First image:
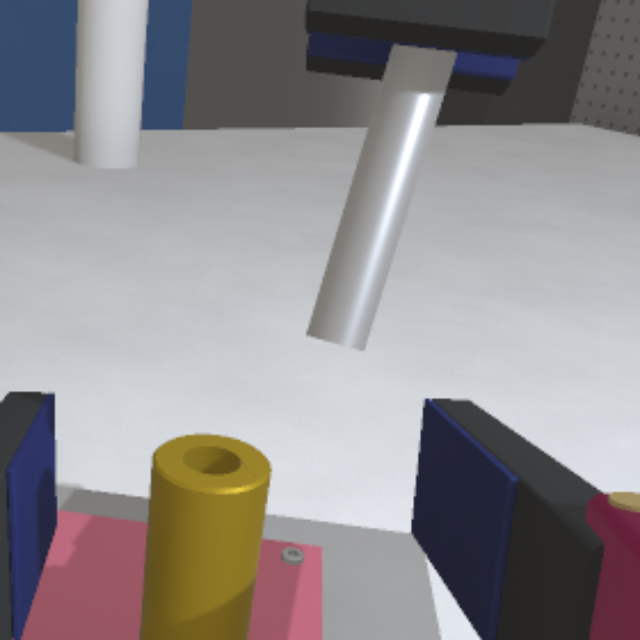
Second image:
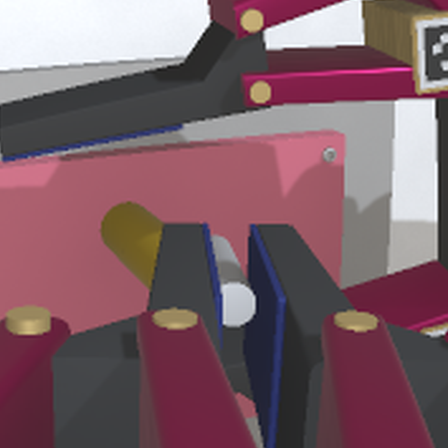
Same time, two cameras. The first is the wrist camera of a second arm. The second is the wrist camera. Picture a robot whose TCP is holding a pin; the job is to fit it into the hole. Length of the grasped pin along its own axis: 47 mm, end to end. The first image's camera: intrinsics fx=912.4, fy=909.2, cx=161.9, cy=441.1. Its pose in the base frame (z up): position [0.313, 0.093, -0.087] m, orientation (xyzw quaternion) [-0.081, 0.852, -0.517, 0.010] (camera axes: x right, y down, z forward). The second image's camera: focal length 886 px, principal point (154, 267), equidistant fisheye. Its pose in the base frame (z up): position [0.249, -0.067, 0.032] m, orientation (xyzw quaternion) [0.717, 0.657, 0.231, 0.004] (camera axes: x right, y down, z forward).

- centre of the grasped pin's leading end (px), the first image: (334, 343)
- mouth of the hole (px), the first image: (212, 460)
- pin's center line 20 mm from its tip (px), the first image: (390, 162)
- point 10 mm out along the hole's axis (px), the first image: (220, 384)
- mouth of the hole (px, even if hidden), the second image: (186, 281)
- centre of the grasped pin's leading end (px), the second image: (215, 251)
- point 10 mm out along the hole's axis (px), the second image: (203, 297)
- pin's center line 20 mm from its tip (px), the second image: (221, 270)
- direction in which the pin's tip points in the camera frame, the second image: [0.01, -0.19, 0.98]
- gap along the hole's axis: 16.7 mm
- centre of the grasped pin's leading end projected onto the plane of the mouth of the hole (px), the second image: (185, 229)
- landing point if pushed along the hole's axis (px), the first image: (313, 473)
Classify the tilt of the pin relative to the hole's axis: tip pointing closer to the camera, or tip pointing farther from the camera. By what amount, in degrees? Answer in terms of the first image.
19.3 deg closer
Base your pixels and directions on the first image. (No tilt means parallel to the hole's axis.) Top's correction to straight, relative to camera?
19.3° toward the camera.
